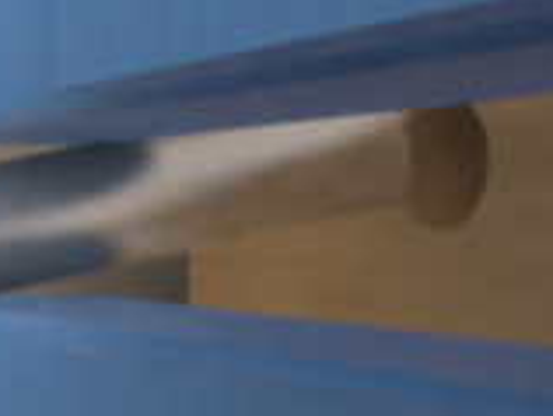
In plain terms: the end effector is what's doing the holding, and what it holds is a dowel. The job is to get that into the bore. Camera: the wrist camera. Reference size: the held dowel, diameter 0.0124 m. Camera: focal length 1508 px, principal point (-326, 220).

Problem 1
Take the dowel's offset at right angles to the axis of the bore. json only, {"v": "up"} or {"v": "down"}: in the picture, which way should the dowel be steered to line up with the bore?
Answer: {"v": "down"}
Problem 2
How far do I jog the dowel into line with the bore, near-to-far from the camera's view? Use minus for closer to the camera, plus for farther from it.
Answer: -3.4 mm
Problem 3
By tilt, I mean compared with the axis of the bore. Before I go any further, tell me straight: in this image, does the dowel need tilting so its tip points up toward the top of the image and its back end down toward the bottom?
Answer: No
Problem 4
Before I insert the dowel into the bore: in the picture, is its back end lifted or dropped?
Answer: Dropped
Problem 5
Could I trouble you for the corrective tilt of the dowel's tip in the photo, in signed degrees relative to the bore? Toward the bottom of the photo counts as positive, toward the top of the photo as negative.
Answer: +11.3°
